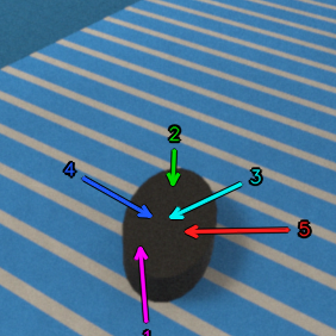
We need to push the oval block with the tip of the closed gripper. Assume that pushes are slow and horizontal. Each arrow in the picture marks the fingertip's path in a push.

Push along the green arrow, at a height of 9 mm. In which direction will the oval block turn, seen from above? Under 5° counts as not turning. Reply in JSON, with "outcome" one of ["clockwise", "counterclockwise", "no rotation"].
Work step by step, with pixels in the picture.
The push goes from (174, 150) to (172, 183).
In the picture, it goes mostly down.
The center of mass is at (169, 229).
The push's line passes through the center of mass.
Pushing down, through the center of mass, slides it with almost no turn.
Answer: {"outcome": "no rotation"}
